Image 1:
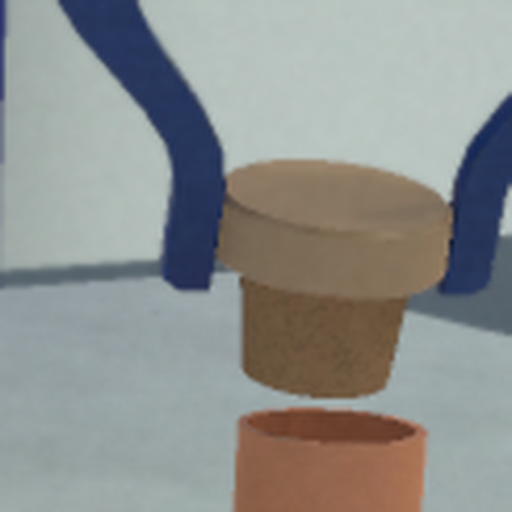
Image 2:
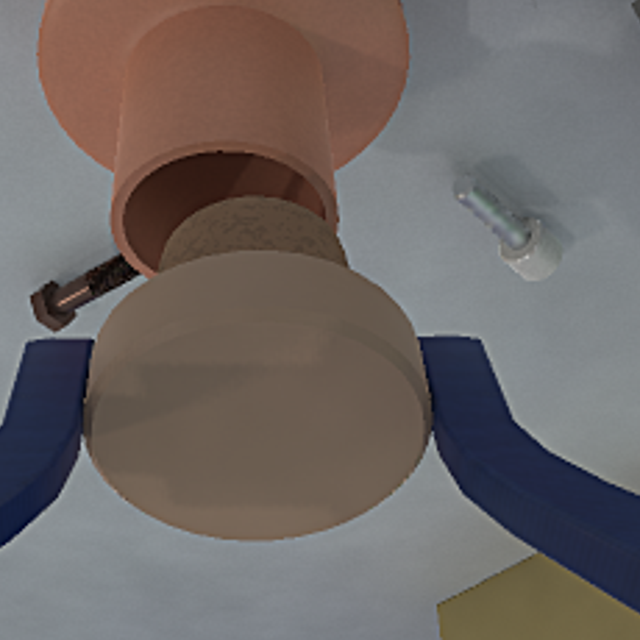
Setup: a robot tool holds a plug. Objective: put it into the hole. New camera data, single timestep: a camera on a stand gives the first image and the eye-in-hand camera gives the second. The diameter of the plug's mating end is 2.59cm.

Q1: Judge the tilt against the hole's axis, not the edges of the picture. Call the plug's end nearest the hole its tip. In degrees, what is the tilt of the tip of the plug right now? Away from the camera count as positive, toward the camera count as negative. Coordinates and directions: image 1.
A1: +9°

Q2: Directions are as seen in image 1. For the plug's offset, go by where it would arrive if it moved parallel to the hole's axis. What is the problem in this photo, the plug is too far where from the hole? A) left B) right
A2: A

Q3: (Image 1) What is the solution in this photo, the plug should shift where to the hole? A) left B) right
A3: B

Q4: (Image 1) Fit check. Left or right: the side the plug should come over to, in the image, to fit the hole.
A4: Right

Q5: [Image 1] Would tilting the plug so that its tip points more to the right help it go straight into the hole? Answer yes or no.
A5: yes

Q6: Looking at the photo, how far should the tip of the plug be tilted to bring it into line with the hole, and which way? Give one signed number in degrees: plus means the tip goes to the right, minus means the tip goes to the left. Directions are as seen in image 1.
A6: 3°

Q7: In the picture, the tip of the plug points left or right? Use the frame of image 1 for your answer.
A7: left

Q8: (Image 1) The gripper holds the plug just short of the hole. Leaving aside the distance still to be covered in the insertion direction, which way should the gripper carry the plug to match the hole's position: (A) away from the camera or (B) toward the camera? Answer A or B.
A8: A

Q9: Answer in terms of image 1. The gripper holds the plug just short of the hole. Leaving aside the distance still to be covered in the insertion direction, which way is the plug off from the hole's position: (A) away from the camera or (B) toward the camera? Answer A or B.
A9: B

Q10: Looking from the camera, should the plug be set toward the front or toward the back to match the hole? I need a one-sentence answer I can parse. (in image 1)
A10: It should be set toward the back.
